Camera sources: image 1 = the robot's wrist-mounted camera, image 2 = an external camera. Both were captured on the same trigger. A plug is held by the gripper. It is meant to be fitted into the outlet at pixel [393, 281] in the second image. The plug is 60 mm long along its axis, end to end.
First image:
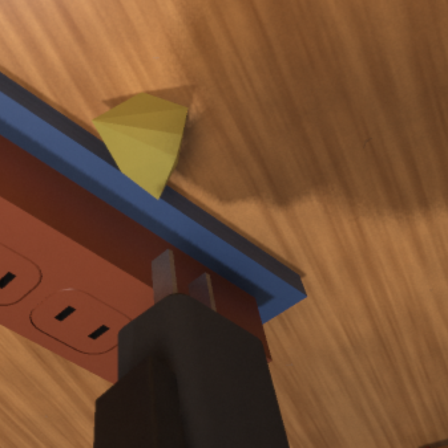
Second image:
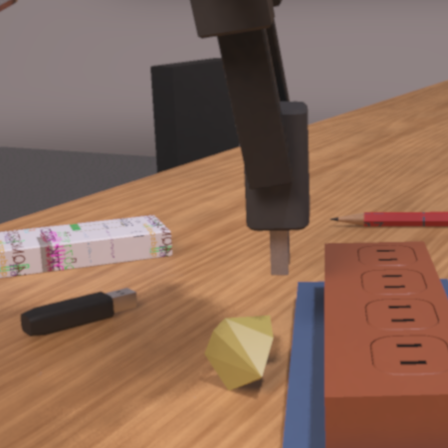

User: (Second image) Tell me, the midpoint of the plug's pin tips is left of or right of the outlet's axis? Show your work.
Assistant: Leading end at (280,269), outlet at (393,281)
Gap along the axis ≈ 5.4 mm
Pushed straight in, it lands at (281,283)
Its miss has a component of 112.1 px left
Scale that way ≈ 2.72 px/mm
Offset = 112.1 / 2.72 = 41.2 mm
So: Left
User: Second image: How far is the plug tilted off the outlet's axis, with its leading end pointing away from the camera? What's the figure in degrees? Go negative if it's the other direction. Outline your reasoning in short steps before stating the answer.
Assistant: If it were straight, the plug would be seen about 73° from end-on
It's seen about 73° from end-on
Its tail end leans 73 - 73 = 0°
So: 0
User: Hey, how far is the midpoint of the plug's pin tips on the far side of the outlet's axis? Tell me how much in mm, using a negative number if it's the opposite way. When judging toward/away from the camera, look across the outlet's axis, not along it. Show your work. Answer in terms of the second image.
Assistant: The second image: leading end at (280,269), outlet at (393,281)
The first image: leading end at (180,267), outlet at (82,323)
Let g be the gap along the axis, d the offset away from the second image's camera, and s the offset to the right in the second image
s ≈ -41.2 mm
In the second image it looks 4.1 mm out along the axis: 0.95 g + 0.31 d + 0.02 s = 4.1
In the first image it looks 23.9 mm across the axis (right is positive): 0.81 d - 0.59 s = 23.9
Solving: g = 5.3 mm, d = -0.5 mm
So: -0.5
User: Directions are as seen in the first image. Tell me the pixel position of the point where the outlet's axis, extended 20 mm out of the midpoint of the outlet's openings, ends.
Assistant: (76,396)
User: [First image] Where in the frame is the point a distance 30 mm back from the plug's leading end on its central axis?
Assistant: (196,393)
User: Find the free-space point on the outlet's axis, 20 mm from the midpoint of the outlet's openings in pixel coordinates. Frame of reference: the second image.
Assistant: (393,228)
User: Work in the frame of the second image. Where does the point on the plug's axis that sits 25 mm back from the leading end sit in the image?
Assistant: (278,203)
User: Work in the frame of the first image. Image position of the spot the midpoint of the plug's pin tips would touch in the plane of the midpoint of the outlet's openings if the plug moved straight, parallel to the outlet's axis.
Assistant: (178,249)
